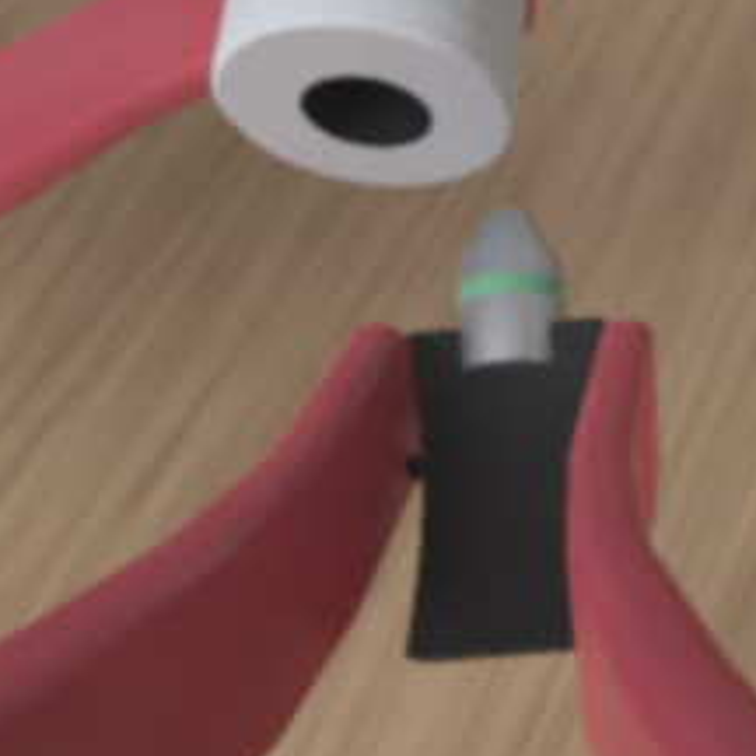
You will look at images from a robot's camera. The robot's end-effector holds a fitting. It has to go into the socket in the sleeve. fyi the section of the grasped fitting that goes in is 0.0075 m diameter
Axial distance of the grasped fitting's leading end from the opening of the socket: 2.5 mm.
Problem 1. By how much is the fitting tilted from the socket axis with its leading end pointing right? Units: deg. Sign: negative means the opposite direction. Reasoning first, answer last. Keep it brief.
Leading end at (509, 216)
30 mm back along its center line: (518, 644)
If it were straight, that would be at (474, 640)
The difference has a component of 45.7 px right
At about 16.1 px/mm, that's 45.7 / 16.1 = 2.8 mm
Its tail end leans asin(2.8 / 30) = 5° that way, so its leading end points left
Final answer: -5
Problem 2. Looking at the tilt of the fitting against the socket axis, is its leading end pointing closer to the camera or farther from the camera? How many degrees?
closer, 3 degrees
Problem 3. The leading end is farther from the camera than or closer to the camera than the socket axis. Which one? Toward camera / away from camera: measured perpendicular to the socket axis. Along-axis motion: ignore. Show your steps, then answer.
Leading end at (509, 216), socket at (367, 113)
Gap along the axis ≈ 2.5 mm
Pushed straight in, it lands at (512, 187)
Its miss has a component of 53.7 px farther from the camera
Scale that way ≈ 7.5 px/mm
Offset = 53.7 / 7.5 = 7.2 mm
Final answer: farther
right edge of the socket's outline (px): (433, 122)
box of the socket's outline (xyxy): [299, 75, 433, 148]
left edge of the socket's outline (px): (299, 104)
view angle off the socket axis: 58 degrees
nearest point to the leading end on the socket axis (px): (362, 145)
